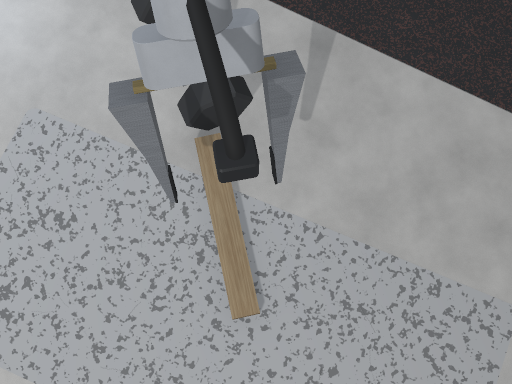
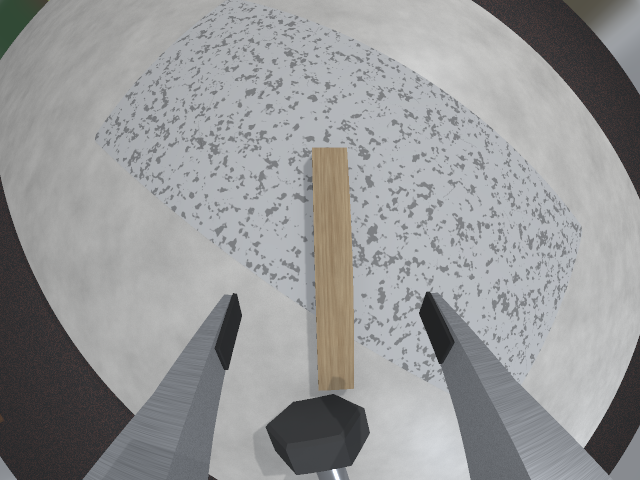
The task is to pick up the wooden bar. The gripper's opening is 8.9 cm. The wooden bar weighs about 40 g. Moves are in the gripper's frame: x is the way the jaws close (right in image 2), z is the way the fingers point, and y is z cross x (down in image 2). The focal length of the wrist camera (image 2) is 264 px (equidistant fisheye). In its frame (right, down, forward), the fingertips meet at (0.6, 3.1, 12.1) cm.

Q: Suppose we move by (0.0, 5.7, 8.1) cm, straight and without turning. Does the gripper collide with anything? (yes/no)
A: yes
